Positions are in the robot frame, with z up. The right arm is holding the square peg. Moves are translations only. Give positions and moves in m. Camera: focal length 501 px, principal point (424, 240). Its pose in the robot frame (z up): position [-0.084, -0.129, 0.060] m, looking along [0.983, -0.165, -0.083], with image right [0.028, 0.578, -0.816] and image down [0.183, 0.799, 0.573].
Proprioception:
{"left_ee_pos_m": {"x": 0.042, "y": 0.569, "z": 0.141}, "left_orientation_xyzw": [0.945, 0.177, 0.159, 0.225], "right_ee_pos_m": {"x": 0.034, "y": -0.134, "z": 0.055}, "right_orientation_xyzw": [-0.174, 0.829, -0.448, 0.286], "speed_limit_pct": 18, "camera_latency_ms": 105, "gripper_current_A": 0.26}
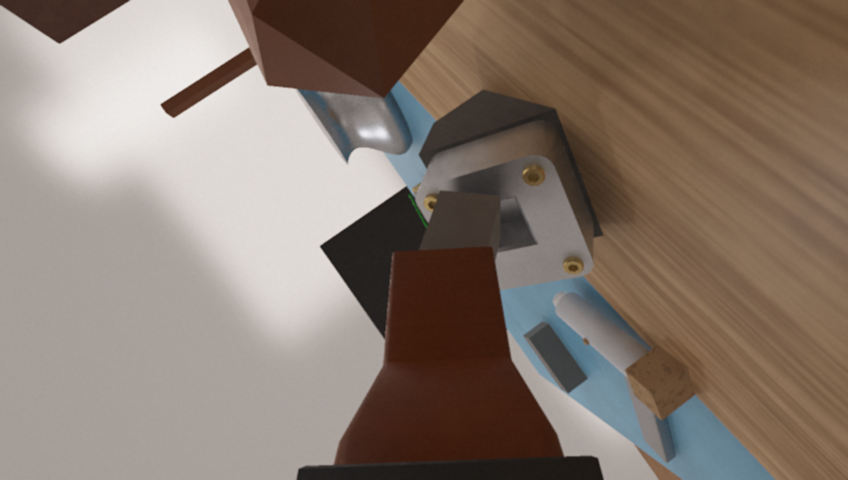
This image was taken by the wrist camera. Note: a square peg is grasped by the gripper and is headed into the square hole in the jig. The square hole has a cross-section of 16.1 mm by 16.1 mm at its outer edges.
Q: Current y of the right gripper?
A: -0.134
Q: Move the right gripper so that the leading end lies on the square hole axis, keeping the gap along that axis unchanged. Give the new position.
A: {"x": 0.039, "y": -0.125, "z": 0.053}
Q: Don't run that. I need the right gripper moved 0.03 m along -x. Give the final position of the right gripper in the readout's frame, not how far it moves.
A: {"x": 0.004, "y": -0.134, "z": 0.055}
